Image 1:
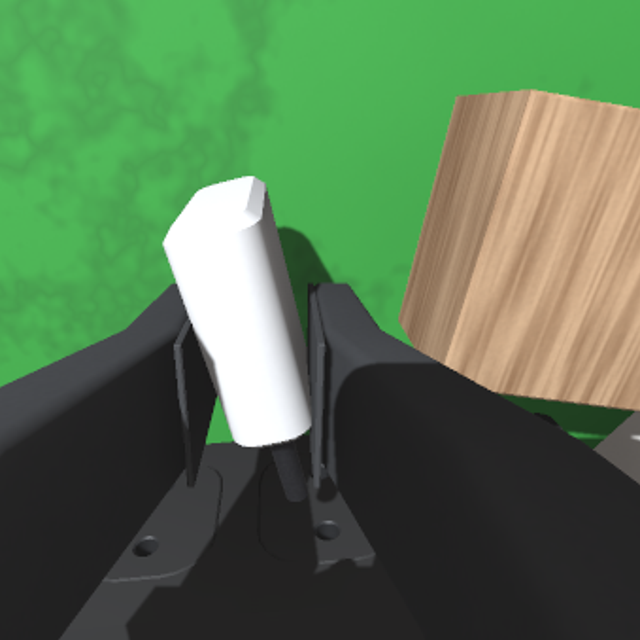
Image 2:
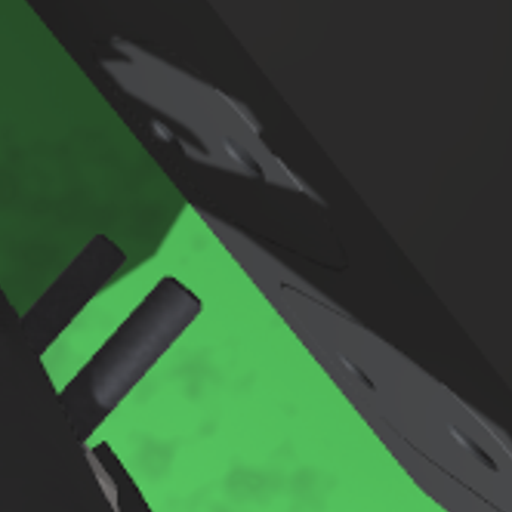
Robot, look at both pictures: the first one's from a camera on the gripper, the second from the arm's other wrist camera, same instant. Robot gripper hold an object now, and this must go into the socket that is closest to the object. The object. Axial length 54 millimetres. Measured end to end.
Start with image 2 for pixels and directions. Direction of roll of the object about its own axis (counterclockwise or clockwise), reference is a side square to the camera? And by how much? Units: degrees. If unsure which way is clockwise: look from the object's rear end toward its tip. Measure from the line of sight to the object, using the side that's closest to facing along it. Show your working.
Across its tip, its midline runs from x=131, y=251 to x=160, y=277
Square to the camera, that would run from x=129, y=250 to x=162, y=278
So it's rolled about 25° clockwise
So: clockwise, 25 deg
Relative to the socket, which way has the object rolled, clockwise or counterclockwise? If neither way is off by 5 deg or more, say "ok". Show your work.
Across its tip, its midline runs from x=131, y=251 to x=160, y=277
Matched to the socket, that would run from x=131, y=250 to x=160, y=277
So it's rolled about 1° clockwise
So: ok
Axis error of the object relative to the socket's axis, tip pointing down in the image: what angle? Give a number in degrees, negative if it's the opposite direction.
-9
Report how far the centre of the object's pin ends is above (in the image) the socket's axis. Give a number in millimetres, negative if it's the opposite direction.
-5.7
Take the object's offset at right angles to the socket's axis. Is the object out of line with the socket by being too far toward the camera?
Yes
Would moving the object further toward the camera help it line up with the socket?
No
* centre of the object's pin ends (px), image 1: x=296, y=462
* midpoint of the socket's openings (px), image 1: x=323, y=498
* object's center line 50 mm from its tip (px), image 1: x=225, y=224
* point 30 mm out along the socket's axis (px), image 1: x=313, y=379
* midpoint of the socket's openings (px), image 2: x=201, y=145
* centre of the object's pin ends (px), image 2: x=146, y=264
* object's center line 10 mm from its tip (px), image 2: x=81, y=336
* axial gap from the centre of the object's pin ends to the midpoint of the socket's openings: 12.6 mm
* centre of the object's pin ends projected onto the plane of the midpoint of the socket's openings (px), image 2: x=242, y=185
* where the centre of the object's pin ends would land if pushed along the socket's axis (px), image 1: x=301, y=509
